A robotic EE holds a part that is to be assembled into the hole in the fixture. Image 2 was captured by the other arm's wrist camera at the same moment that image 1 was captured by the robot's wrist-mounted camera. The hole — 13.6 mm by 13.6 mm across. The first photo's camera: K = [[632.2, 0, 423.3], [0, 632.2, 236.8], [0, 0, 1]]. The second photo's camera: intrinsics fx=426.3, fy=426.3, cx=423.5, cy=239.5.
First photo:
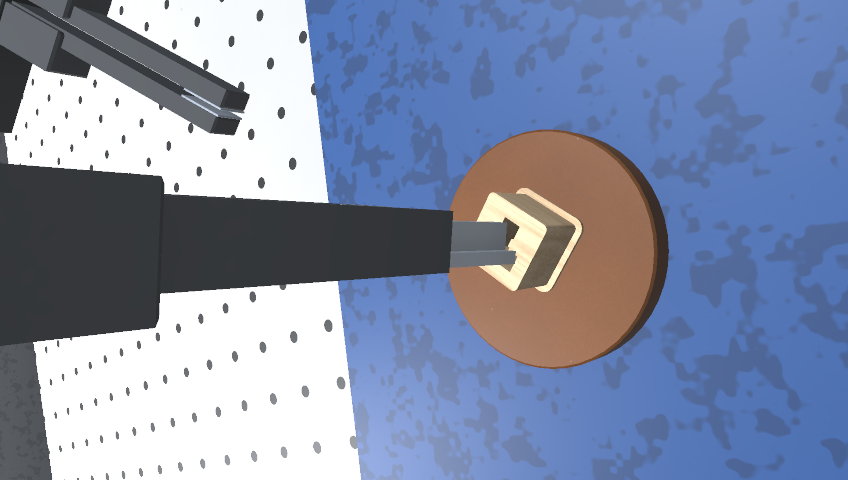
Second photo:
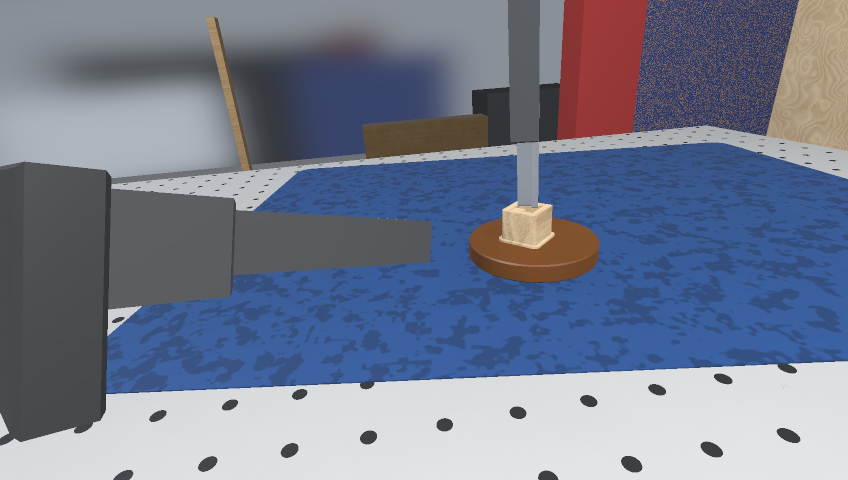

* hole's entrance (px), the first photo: [502, 241]
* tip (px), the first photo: [500, 242]
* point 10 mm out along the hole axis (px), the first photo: [483, 242]
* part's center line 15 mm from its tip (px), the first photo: [469, 242]
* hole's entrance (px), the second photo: [527, 207]
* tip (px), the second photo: [527, 204]
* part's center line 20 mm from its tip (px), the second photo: [527, 172]
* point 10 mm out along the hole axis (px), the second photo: [527, 191]
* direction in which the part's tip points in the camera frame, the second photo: [0.10, 0.91, 0.41]
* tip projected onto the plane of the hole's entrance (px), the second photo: [527, 207]
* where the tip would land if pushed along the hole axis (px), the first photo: [503, 241]

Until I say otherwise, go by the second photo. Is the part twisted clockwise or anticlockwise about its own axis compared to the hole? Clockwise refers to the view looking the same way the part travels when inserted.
anticlockwise

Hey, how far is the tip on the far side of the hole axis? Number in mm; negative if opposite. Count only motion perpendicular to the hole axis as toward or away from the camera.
0.3

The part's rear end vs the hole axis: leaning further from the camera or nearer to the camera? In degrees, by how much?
2 degrees nearer

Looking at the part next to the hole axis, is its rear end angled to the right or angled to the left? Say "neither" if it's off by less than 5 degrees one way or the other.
neither

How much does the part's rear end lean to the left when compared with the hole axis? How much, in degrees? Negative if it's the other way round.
1

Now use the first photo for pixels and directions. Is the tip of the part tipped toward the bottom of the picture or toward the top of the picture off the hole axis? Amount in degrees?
1 degree down
